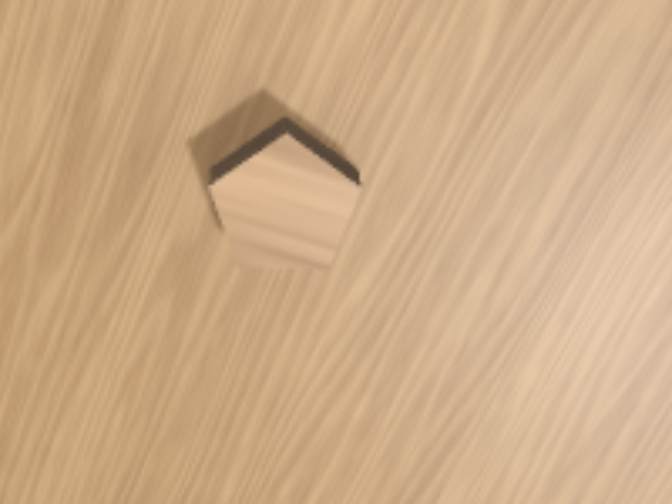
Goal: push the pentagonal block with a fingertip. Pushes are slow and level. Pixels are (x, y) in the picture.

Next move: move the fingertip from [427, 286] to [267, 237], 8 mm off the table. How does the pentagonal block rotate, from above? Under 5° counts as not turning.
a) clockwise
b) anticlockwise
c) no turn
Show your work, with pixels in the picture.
In the picture, it goes mostly left.
The center of mass is at [284, 200].
The push's line passes below the center of mass.
Pushing left, below the center of mass, turns it clockwise.
Answer: a
